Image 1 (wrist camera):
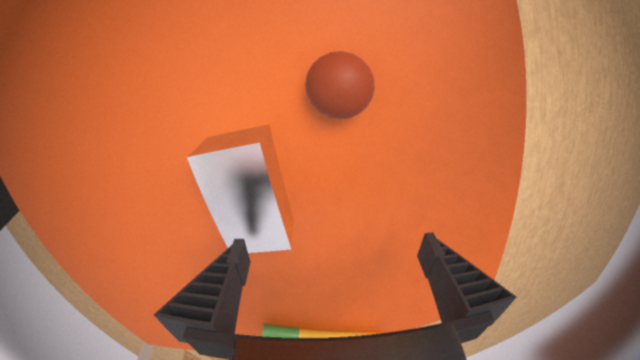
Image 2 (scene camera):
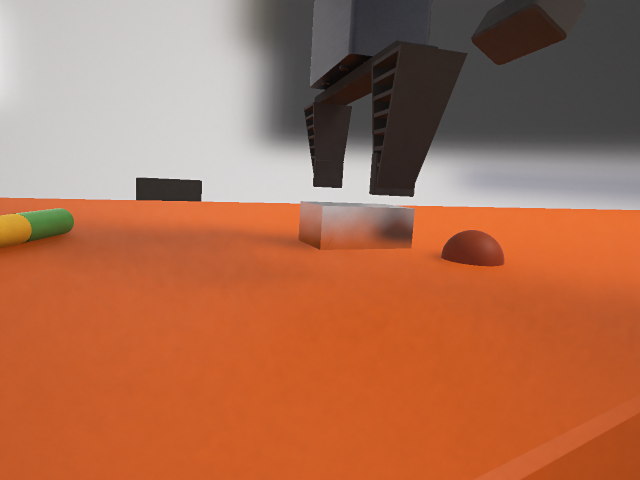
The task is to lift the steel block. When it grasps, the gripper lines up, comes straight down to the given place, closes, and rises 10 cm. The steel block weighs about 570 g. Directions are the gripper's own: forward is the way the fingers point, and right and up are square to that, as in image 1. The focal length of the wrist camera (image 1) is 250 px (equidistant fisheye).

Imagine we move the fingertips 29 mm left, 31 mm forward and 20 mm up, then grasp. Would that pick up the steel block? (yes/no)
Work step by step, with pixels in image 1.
Open fingertips: [208, 190] and [364, 187]
Their height above the table: 7 mm
Way in: clear.
The fingers overlap it by 20 mm from their tips.
Width at the pads: 38 mm
Once gripped, the pads press on it head-on.
Weight: about 570 g
Center of mass: [247, 193], 1 mm horizontally from the middle of where it's gripped
The pads can hold that.
Answer: yes
